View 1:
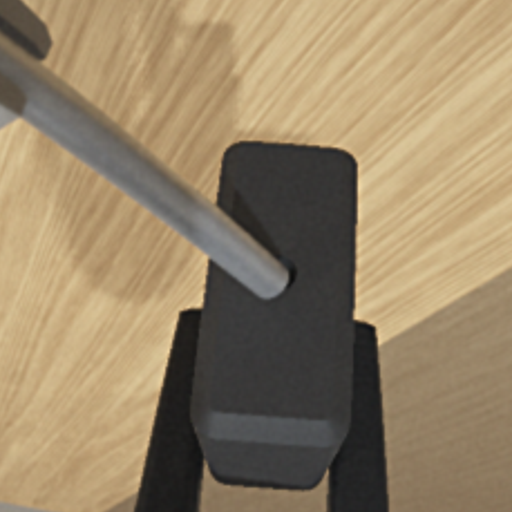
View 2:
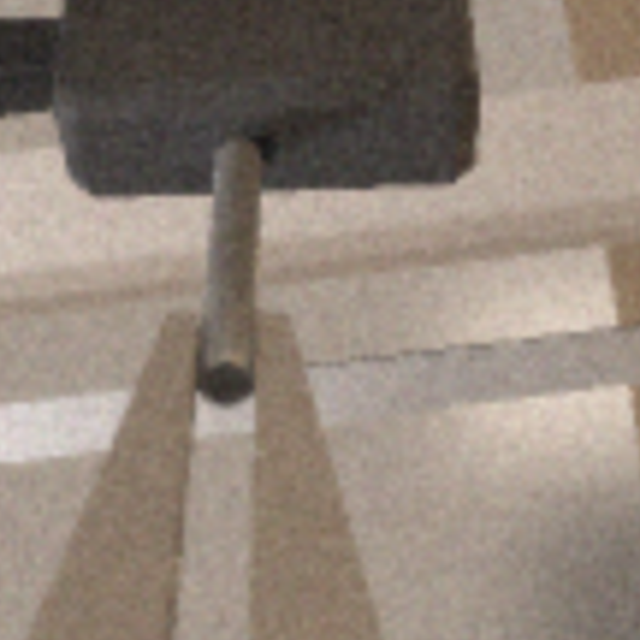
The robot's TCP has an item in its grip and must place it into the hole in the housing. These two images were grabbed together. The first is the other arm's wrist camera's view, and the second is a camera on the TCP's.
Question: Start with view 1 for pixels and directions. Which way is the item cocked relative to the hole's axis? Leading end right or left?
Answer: right

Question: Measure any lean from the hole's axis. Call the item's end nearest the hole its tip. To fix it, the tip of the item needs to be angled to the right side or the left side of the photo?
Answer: It needs to be angled to the left side.

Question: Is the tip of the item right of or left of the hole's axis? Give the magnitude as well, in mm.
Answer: left, 0.2 mm

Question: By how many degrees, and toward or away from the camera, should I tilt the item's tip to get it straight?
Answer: 2 degrees, away from the camera.

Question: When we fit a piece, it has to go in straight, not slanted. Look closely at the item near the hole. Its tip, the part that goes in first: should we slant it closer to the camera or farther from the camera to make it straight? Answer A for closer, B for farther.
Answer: B

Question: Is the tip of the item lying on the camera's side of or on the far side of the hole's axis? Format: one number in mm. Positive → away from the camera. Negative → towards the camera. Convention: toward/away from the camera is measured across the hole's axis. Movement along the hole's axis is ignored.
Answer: -2.0

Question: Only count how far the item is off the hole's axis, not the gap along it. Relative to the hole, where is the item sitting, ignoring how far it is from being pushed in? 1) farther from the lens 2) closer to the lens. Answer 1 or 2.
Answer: 2
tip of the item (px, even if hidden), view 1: x=273, y=282
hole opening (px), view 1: x=276, y=272
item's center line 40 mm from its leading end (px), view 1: x=4, y=71
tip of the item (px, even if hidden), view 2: x=239, y=158
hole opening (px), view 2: x=259, y=149
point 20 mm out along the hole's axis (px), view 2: x=260, y=327
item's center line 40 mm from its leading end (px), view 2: x=227, y=346
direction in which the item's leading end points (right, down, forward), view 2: [0.00, -0.21, 0.98]
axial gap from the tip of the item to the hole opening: 1.1 mm
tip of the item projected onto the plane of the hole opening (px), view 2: x=239, y=149
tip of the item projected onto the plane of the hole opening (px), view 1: x=273, y=287
